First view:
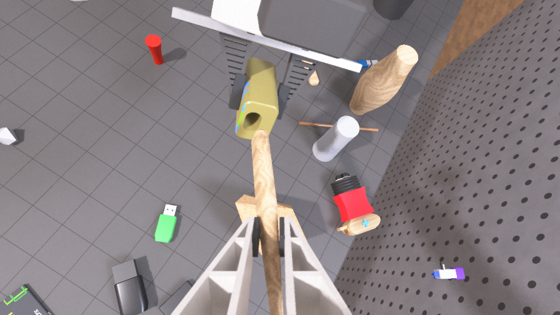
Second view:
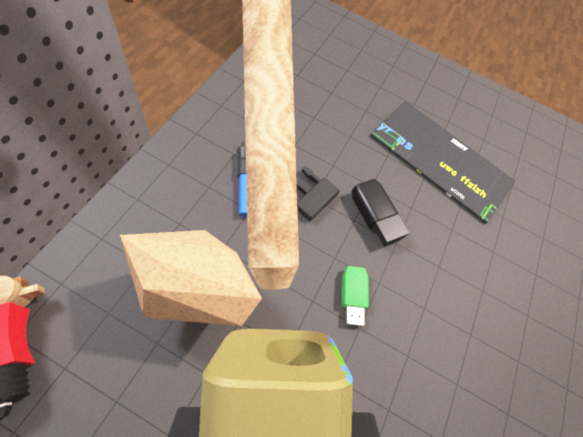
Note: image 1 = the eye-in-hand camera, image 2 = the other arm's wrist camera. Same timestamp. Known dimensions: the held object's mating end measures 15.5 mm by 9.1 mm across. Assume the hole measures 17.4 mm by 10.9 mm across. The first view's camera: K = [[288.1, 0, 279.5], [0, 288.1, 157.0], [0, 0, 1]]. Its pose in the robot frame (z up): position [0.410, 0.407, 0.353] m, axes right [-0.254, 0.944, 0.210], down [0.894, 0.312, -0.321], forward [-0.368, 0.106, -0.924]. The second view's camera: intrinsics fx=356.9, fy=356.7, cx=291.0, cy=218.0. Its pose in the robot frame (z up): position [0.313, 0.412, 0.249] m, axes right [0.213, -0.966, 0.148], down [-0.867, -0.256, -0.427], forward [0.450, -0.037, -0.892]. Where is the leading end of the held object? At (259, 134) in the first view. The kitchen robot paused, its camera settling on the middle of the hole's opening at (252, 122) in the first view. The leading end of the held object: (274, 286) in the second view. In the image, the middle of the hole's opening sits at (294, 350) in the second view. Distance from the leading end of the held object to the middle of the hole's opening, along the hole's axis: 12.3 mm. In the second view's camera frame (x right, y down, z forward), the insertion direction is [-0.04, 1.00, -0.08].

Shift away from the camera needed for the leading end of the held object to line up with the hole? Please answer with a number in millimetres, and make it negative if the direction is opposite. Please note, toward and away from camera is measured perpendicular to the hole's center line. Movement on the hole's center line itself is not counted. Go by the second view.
2.2
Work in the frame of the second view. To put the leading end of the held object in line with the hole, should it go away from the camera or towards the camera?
away
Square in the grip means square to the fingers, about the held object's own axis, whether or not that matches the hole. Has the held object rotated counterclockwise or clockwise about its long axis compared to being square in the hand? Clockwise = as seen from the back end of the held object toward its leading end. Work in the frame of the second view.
clockwise
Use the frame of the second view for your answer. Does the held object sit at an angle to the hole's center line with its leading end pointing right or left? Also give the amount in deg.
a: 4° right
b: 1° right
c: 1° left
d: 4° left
a
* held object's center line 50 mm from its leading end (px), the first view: (265, 200)
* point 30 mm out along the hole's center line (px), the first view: (251, 155)
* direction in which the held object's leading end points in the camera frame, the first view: [-0.12, -0.77, 0.63]
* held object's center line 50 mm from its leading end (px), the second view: (267, 30)
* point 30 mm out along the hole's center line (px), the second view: (300, 195)
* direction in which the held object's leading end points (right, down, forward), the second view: [0.03, 1.00, -0.07]
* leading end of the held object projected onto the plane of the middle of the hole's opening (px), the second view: (271, 353)
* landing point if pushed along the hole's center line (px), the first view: (259, 121)
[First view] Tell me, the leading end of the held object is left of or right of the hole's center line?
right
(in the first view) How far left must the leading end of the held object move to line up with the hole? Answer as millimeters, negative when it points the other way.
4.7
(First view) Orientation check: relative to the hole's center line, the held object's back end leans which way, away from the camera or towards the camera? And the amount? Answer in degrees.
away, 1°
